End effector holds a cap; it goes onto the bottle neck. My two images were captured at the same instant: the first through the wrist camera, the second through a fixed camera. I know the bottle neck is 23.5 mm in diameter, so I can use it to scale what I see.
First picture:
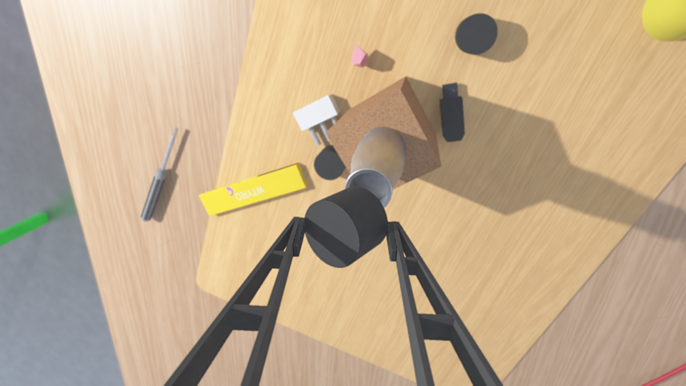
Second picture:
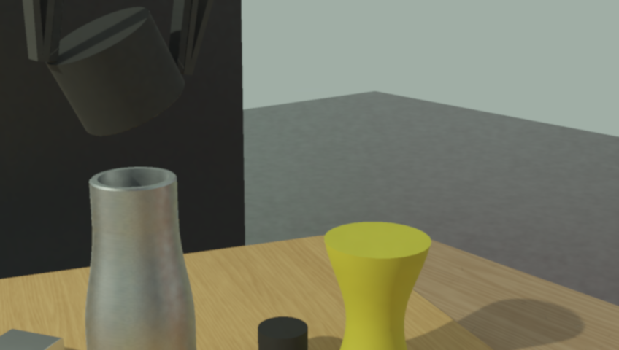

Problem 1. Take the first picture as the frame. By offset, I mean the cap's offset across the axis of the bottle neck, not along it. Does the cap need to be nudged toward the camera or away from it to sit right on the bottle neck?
Toward it

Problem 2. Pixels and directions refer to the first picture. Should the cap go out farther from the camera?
No

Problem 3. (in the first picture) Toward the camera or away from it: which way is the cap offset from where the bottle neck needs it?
Away

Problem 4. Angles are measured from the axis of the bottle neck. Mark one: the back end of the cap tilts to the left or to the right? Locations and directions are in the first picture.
left

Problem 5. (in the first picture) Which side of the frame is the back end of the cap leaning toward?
Left

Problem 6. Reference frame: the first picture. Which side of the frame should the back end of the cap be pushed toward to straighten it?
Right
